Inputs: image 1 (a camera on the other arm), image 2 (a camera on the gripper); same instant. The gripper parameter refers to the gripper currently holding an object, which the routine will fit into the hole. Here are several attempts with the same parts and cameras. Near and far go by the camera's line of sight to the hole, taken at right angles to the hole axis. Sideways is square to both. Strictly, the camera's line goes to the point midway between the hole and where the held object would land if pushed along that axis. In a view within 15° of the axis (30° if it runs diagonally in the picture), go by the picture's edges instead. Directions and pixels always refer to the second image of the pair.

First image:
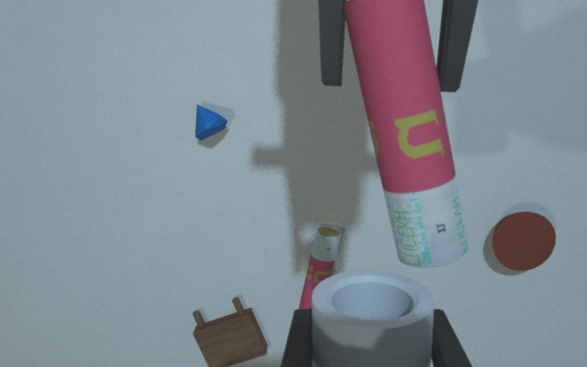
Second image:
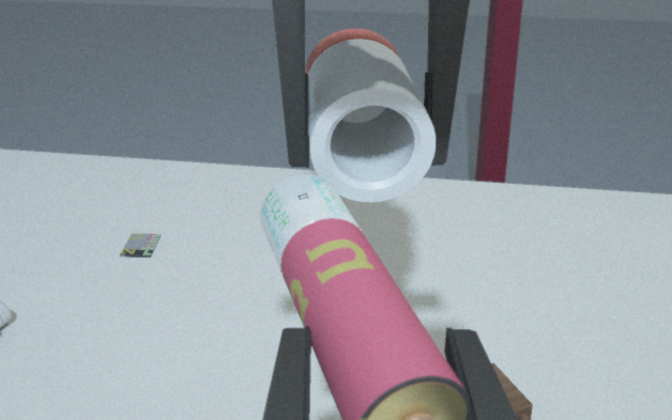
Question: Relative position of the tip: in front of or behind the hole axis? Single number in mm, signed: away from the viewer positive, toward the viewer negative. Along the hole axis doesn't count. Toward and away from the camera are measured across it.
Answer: 10.1

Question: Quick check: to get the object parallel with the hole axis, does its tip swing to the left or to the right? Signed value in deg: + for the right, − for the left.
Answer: 13
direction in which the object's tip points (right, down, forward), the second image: [-0.27, -0.36, 0.89]

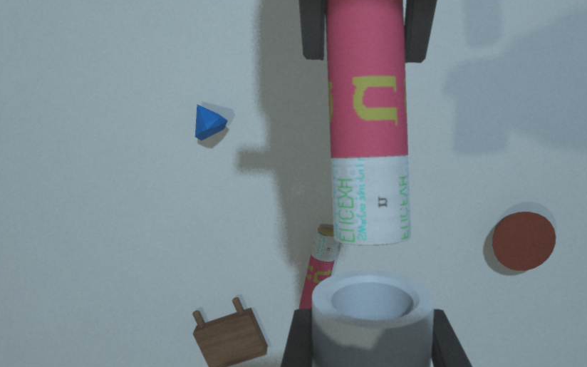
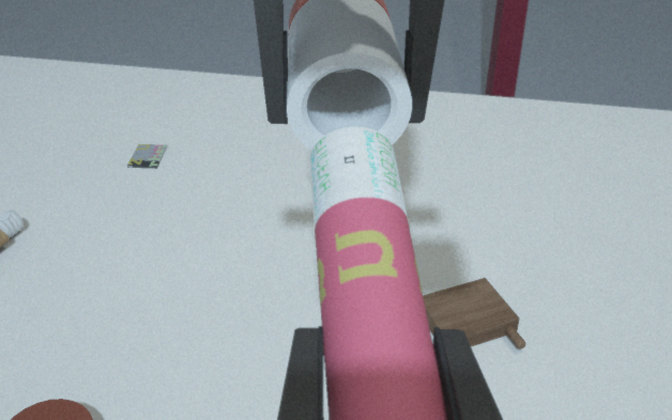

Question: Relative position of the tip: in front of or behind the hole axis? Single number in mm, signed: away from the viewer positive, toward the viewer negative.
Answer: 4.5

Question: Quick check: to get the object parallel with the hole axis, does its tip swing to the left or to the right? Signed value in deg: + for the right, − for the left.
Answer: 1
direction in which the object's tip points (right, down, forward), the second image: [-0.06, -0.66, 0.75]

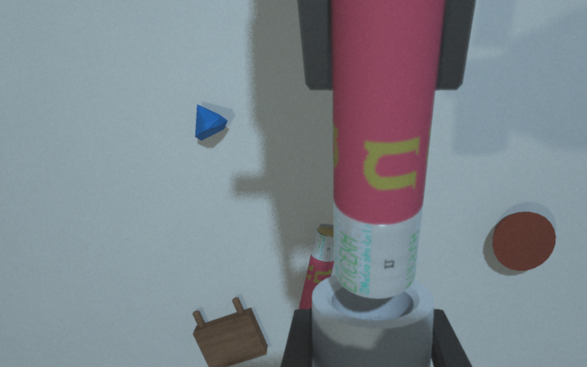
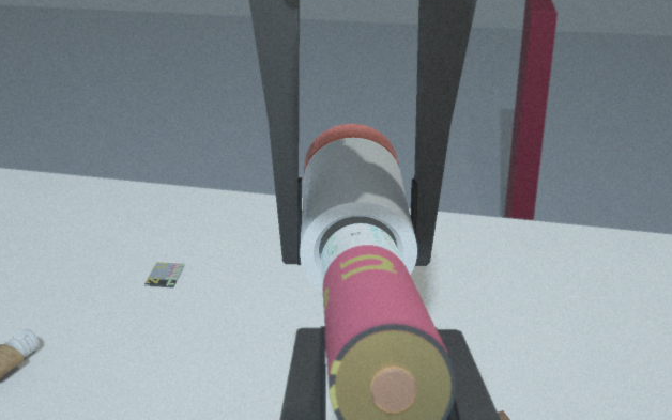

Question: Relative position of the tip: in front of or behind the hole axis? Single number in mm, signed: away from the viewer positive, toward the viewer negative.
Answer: -2.8

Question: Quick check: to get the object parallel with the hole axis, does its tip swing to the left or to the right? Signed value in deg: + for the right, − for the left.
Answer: 3
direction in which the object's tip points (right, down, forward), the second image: [-0.01, -0.06, 1.00]

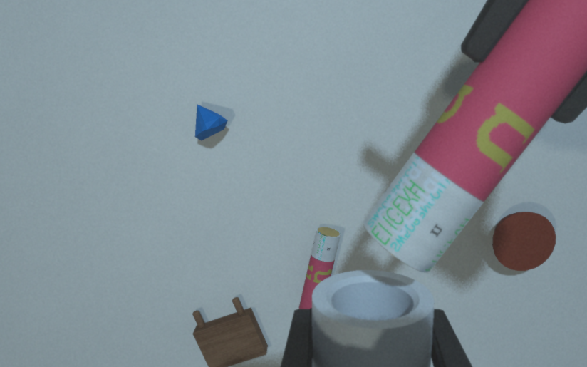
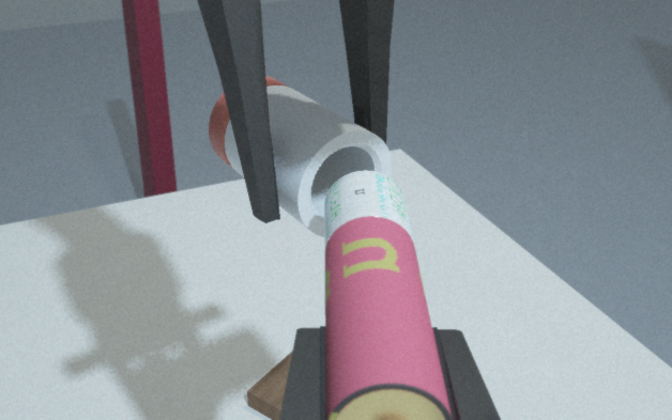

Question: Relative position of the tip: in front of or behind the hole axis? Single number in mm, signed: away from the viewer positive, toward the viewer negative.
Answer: -4.9

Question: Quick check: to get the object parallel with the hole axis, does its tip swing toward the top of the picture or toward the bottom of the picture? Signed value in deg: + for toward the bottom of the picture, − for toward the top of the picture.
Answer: 22
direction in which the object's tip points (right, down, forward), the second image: [0.01, -0.38, 0.92]
